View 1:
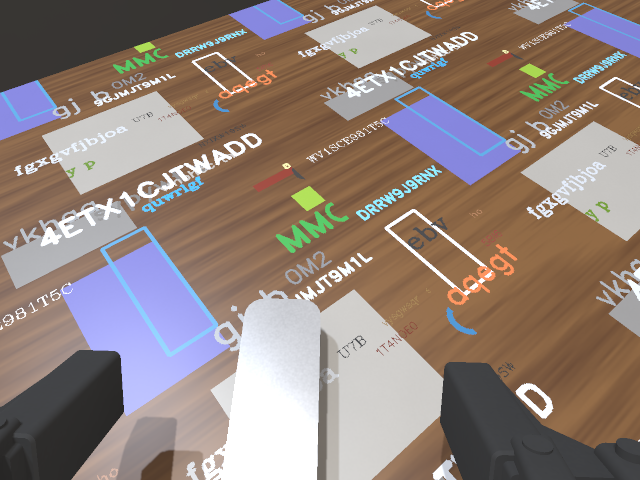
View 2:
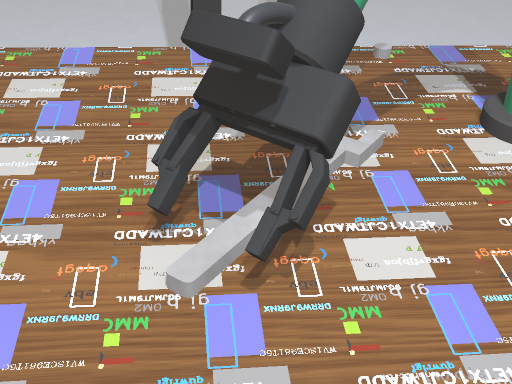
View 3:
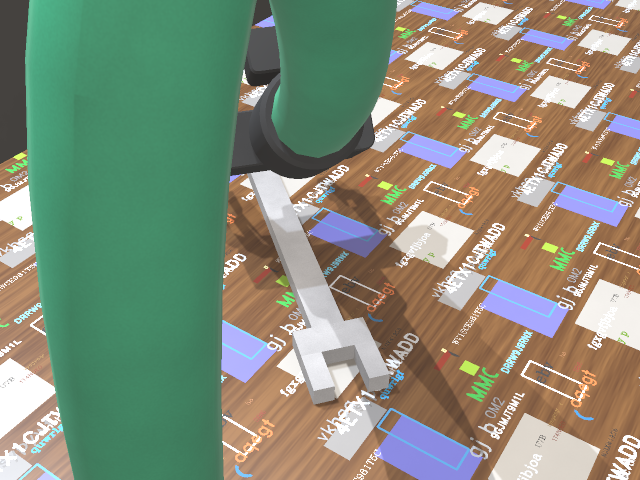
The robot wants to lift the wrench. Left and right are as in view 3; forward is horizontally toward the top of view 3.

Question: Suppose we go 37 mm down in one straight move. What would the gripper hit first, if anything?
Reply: The table
